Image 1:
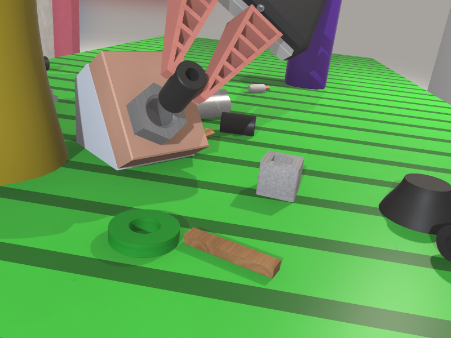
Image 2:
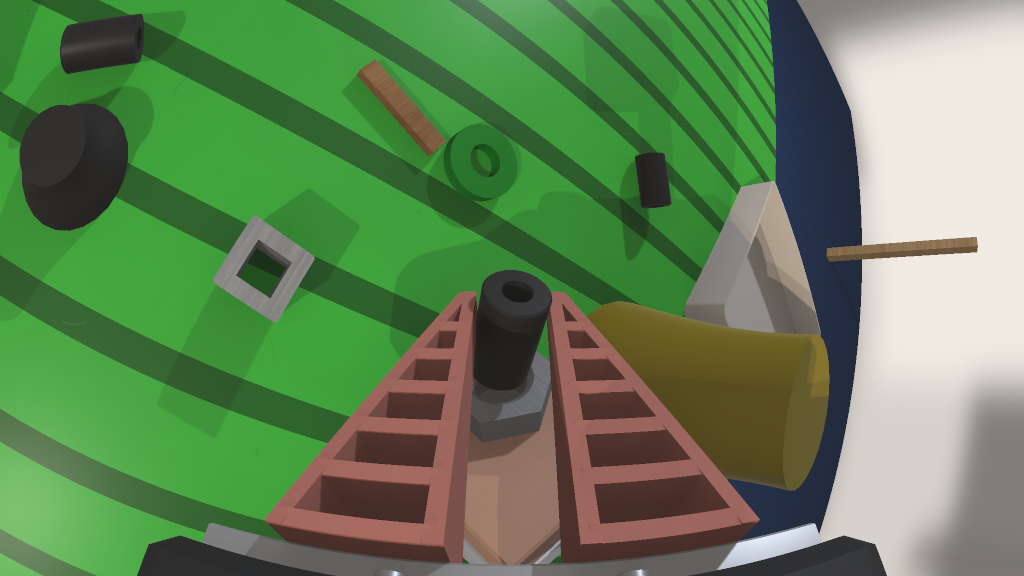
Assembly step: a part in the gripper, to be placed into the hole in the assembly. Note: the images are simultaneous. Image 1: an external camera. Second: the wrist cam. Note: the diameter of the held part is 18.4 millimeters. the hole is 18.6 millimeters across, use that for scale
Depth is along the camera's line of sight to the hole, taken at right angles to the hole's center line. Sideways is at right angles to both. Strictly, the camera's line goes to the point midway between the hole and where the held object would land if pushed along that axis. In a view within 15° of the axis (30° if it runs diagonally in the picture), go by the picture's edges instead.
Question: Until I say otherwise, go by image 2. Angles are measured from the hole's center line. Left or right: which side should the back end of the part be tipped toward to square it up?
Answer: Left

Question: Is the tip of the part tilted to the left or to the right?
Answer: The tip is tilted to the left.

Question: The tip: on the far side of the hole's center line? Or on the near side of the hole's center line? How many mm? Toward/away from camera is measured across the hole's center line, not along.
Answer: 4.3 mm to the near side
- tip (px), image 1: (172, 99)
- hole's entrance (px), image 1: (161, 110)
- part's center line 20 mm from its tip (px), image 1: (185, 83)
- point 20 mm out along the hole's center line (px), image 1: (178, 99)
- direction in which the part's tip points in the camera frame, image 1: [-0.46, 0.32, 0.83]
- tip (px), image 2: (498, 365)
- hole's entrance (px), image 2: (499, 375)
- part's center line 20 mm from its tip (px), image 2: (510, 319)
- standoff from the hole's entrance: 10.6 mm
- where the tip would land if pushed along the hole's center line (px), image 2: (499, 386)
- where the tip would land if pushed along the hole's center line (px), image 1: (164, 105)

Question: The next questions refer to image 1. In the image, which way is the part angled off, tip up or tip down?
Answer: Tip down

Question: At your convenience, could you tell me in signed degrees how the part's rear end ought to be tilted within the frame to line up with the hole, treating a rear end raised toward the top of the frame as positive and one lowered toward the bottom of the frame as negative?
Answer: -9°

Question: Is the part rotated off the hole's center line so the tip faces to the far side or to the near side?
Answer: far side

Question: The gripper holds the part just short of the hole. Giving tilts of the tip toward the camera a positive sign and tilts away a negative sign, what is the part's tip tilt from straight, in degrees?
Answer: -4°
